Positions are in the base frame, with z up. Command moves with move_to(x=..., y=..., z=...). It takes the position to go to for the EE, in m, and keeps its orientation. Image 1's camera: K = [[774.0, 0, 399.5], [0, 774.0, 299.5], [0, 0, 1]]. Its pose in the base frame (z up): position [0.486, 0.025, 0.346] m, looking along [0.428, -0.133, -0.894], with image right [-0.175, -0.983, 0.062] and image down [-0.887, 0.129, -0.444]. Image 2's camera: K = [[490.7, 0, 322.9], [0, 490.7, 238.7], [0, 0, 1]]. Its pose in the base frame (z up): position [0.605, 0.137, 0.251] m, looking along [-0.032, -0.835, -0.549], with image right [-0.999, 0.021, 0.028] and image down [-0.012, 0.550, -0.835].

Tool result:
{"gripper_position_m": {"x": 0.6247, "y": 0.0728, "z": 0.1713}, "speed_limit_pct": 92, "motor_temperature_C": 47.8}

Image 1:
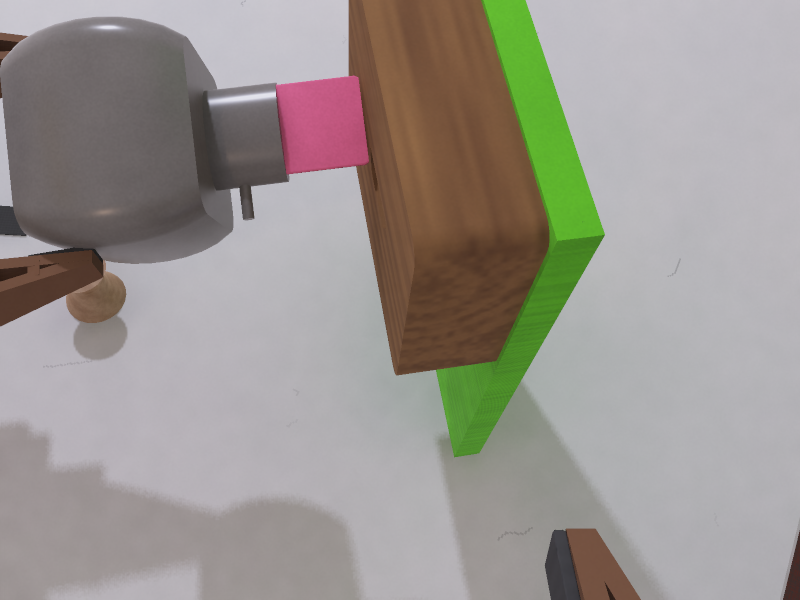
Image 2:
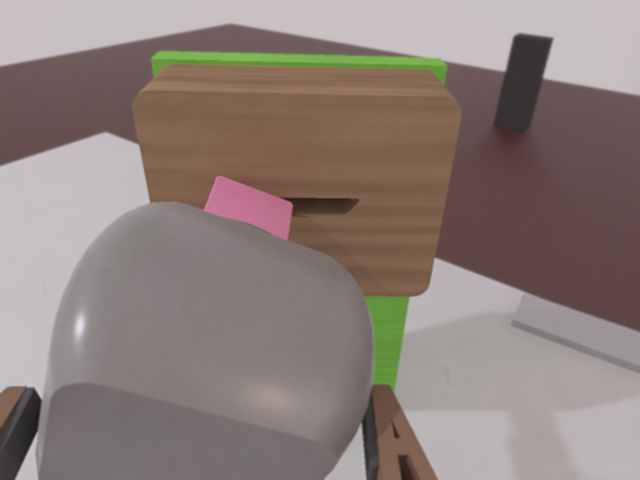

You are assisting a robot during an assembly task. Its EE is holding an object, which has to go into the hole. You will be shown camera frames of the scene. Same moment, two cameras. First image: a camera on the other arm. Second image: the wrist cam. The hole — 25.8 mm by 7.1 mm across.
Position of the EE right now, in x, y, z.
{"x": 0.6247, "y": 0.0728, "z": 0.1713}
